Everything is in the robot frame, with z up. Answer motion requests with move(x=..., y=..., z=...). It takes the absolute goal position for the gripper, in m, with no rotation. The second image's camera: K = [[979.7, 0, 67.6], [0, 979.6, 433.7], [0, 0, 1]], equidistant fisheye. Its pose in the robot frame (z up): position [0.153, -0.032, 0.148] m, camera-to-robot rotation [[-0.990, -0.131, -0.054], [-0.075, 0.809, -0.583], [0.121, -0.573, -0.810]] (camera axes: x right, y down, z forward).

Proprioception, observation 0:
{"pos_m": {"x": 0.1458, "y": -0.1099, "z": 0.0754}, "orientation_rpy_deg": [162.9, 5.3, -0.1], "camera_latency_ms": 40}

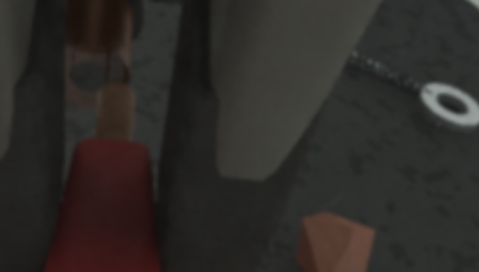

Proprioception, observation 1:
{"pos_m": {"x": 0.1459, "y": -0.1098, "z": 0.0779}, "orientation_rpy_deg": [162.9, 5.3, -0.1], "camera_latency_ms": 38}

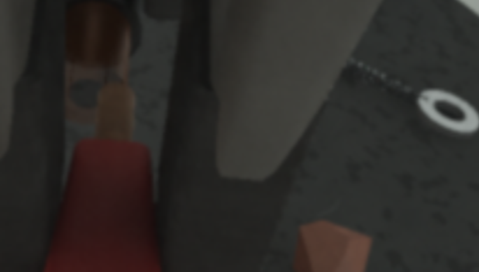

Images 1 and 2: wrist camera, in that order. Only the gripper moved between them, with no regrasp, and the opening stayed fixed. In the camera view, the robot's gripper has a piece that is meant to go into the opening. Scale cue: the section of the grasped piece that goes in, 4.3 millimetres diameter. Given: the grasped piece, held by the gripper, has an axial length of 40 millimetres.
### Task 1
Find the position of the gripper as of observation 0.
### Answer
{"x": 0.1458, "y": -0.1099, "z": 0.0754}
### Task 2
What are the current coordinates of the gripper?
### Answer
{"x": 0.1459, "y": -0.1098, "z": 0.0779}
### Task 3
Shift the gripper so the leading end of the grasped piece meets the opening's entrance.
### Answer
move(x=0.1493, y=-0.1118, z=0.0762)
